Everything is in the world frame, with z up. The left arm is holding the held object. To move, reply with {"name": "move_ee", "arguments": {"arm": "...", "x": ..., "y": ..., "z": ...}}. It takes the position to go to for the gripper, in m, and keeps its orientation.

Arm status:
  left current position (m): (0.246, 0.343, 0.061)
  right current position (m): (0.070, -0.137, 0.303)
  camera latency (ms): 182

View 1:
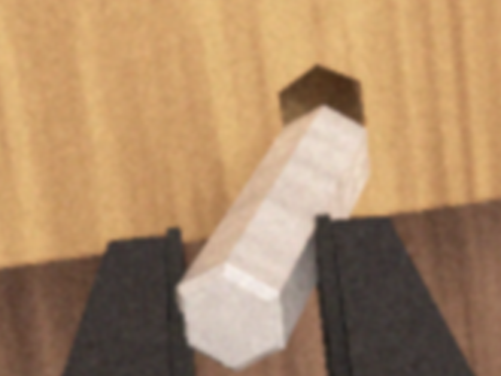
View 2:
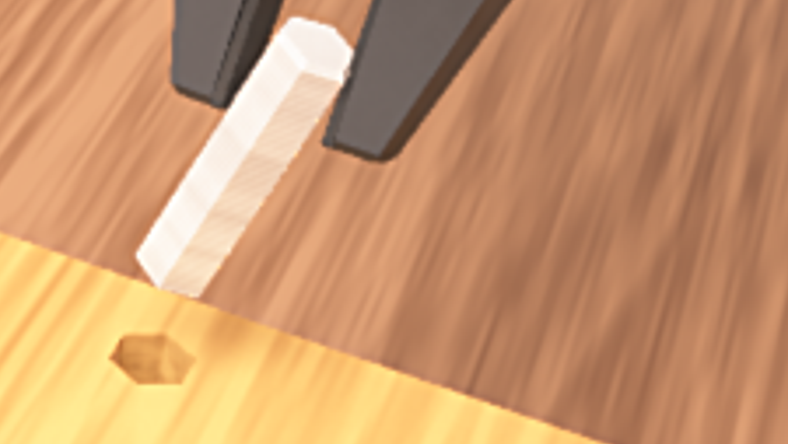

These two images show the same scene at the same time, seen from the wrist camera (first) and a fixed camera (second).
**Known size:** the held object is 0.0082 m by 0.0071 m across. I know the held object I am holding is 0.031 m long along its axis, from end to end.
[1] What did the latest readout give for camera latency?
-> 182 ms
